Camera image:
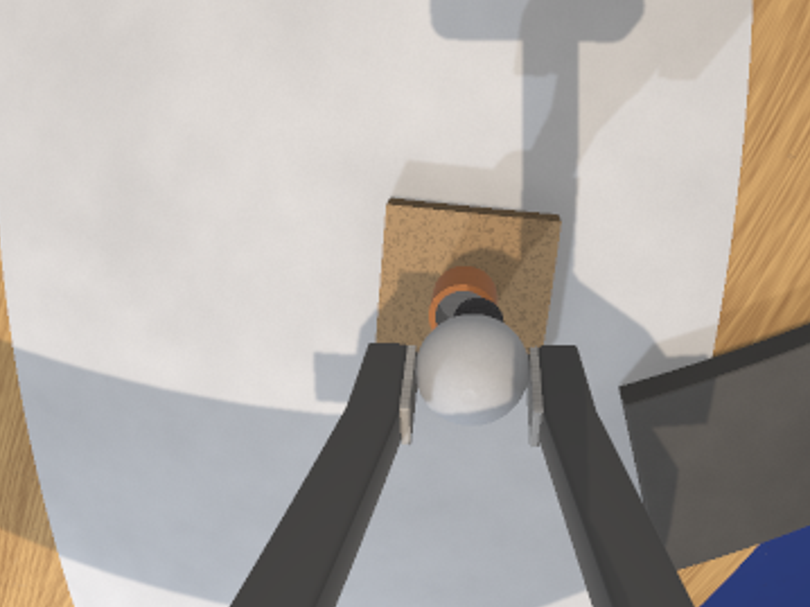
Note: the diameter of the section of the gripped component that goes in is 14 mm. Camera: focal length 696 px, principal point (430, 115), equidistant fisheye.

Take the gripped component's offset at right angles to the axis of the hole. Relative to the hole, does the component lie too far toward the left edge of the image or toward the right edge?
It lies too far toward the right edge.
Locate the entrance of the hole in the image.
(463, 316)
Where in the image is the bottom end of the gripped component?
(478, 320)
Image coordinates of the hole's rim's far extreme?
(461, 341)
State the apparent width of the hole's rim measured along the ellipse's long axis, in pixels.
56
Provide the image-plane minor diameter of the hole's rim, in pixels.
51
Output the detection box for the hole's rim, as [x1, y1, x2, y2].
[435, 290, 491, 341]
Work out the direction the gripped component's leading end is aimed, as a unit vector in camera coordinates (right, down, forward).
[0.11, -0.10, 0.99]
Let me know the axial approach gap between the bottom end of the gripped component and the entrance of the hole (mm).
0.4
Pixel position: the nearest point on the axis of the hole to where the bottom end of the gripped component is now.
(463, 317)
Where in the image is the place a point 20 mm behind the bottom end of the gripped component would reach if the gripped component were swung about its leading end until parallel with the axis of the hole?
(477, 351)
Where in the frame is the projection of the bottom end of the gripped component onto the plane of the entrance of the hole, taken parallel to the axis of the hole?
(478, 319)
